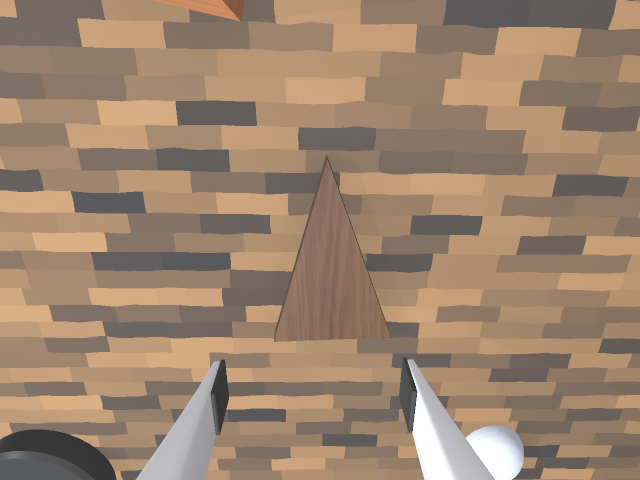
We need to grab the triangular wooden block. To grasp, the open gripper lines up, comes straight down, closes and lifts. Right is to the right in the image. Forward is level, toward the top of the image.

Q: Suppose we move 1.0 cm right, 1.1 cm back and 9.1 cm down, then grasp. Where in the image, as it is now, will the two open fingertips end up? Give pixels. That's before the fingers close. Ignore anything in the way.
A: [276, 281] and [384, 280]

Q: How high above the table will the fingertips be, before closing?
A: 0.5 cm

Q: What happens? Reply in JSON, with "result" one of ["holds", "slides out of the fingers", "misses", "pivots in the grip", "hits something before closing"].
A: {"result": "holds"}
